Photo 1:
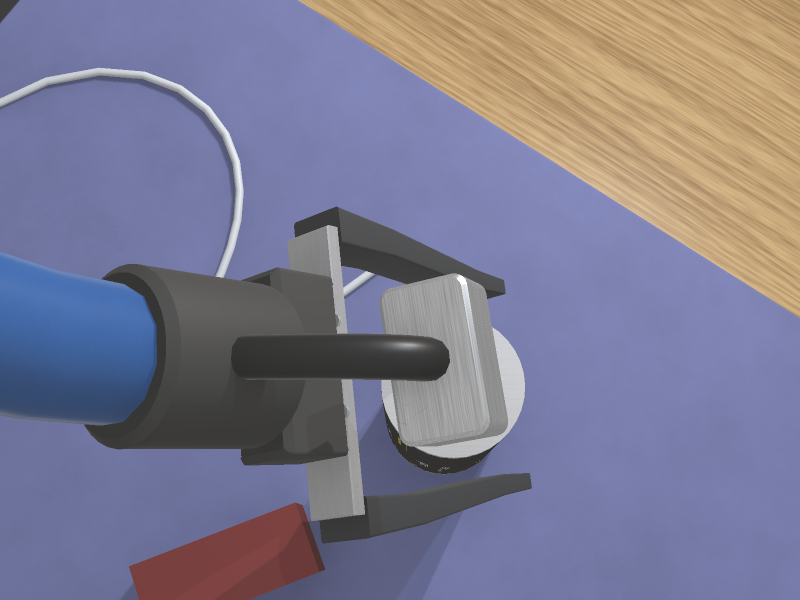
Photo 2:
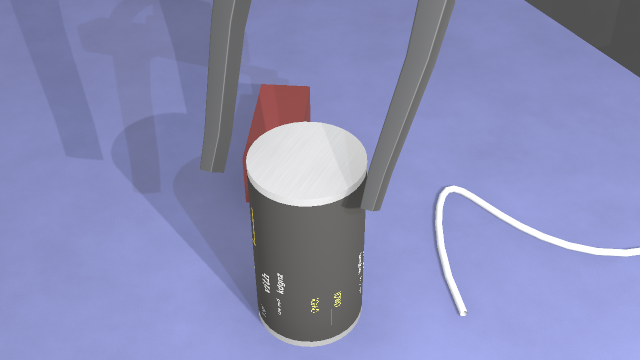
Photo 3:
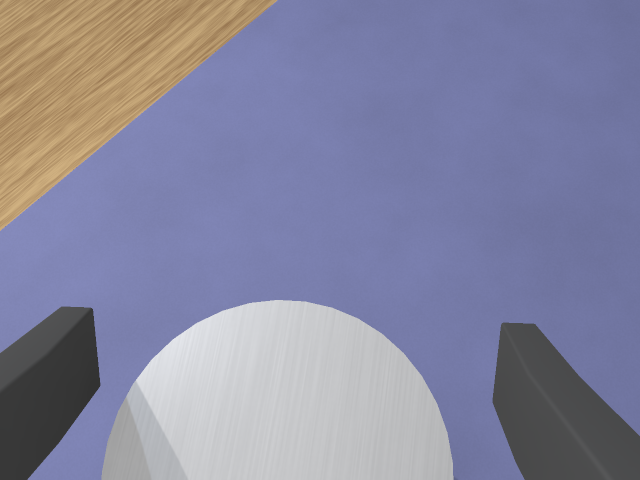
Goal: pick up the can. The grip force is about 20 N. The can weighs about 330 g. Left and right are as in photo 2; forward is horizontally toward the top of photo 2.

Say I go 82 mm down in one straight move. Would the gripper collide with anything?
No.
